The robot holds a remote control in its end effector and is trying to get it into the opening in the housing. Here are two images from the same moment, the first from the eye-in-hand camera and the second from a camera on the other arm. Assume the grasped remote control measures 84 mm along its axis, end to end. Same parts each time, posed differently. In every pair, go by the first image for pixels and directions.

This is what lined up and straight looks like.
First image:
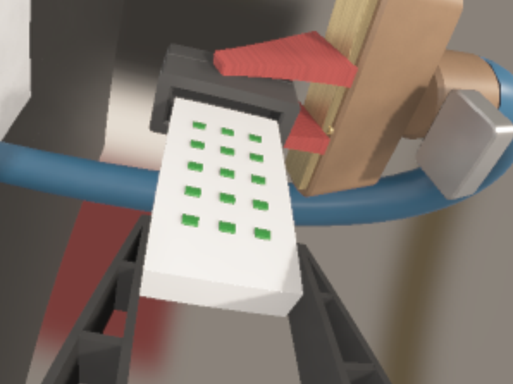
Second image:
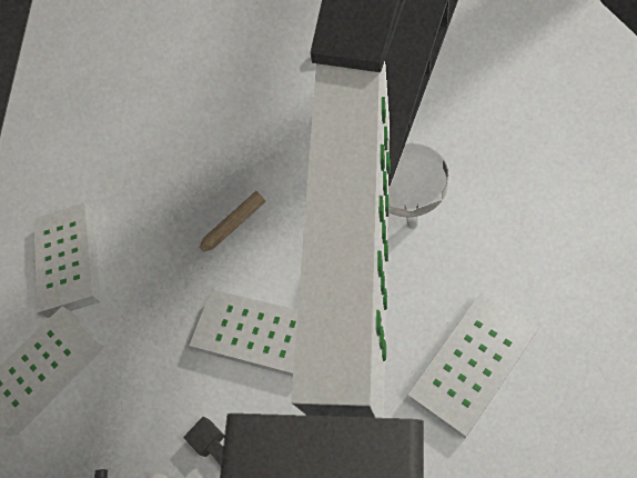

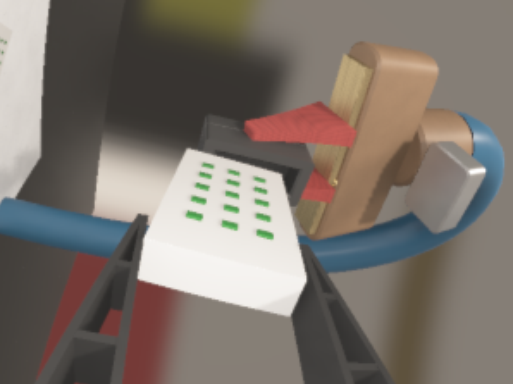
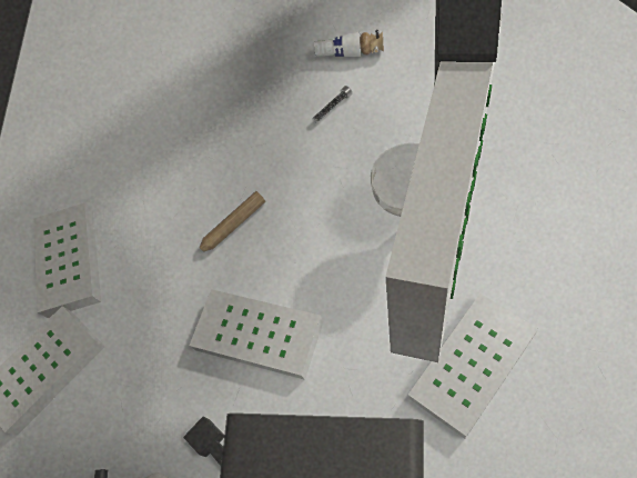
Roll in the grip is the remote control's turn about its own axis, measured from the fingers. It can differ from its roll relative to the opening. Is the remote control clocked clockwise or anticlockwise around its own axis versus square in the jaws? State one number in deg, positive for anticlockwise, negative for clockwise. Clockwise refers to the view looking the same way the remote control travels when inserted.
-1
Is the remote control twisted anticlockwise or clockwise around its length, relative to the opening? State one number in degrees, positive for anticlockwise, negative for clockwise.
0
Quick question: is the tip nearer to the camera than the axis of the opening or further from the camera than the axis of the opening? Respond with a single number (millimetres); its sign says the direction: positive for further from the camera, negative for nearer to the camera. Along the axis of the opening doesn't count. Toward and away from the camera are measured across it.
-19.8
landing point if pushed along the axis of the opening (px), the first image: (228, 145)
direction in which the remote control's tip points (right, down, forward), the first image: [0.05, -0.43, 0.90]

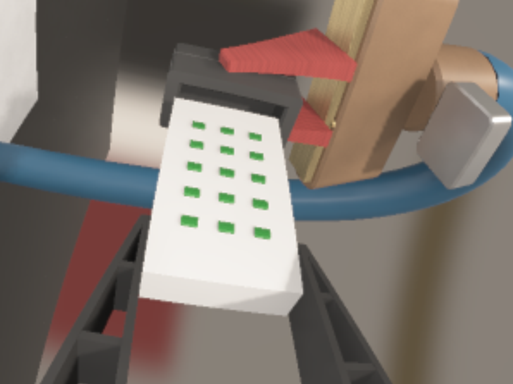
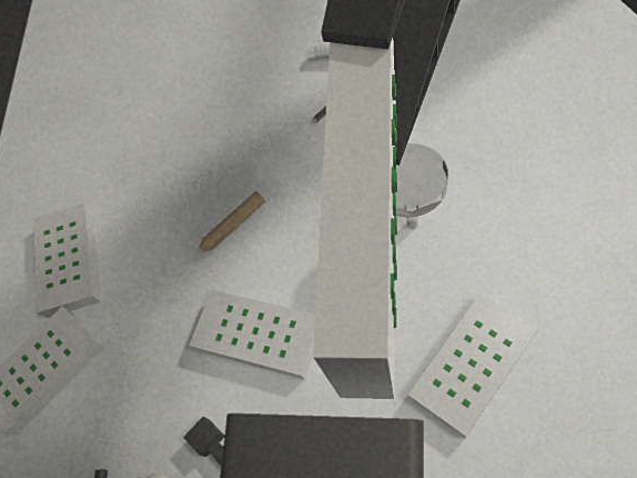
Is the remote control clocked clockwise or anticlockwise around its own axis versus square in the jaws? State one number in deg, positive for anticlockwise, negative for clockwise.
2
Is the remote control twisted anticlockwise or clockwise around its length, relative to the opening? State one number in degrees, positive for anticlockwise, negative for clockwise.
0
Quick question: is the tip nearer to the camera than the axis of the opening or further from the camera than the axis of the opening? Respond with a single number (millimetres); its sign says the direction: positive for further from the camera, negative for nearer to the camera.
-3.1
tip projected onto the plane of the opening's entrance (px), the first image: (223, 106)
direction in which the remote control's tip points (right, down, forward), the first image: [0.01, -0.74, 0.68]

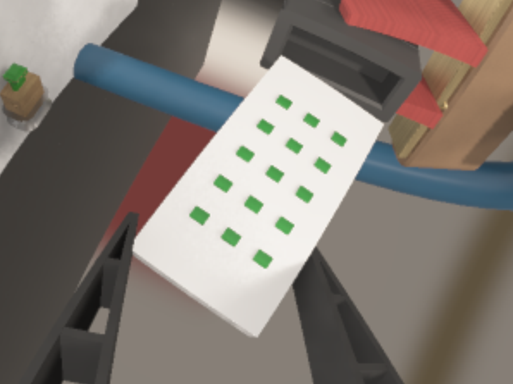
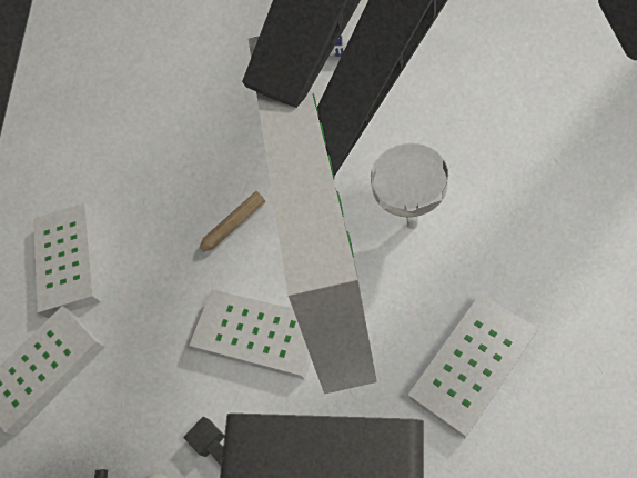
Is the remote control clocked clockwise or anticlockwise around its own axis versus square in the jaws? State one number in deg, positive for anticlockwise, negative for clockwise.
7
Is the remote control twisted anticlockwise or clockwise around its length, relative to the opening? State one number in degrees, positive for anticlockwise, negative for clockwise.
0
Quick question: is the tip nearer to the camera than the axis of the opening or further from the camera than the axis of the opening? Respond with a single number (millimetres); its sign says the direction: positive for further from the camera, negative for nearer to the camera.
1.5
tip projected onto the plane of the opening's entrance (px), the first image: (332, 70)
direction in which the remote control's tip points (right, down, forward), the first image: [0.56, -0.78, 0.28]

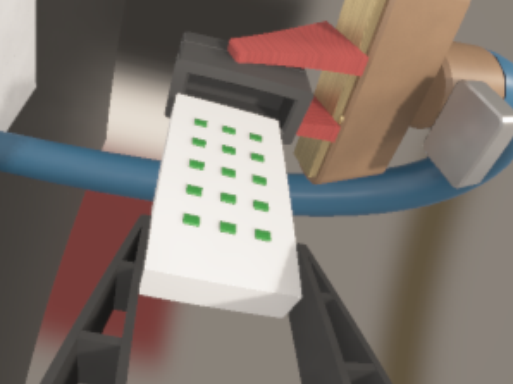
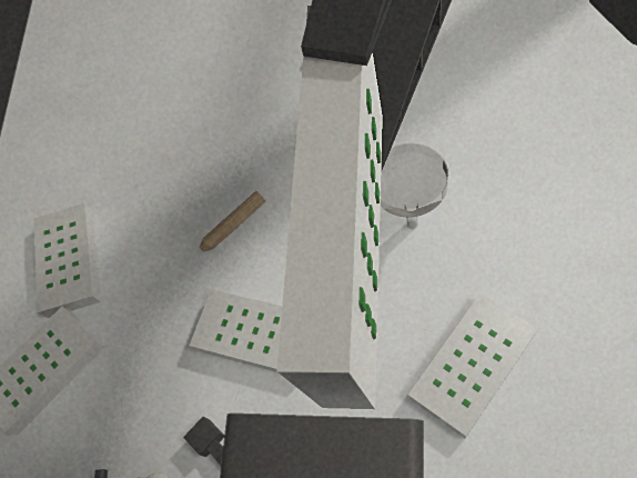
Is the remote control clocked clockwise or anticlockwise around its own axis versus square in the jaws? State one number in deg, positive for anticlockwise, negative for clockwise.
-2
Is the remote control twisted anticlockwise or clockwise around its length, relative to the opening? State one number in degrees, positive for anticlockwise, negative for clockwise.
-2
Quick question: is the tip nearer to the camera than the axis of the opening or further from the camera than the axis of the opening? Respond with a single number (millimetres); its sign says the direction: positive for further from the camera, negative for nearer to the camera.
1.7
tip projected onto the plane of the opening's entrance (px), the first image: (224, 107)
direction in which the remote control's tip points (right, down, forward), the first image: [0.02, -0.74, 0.67]
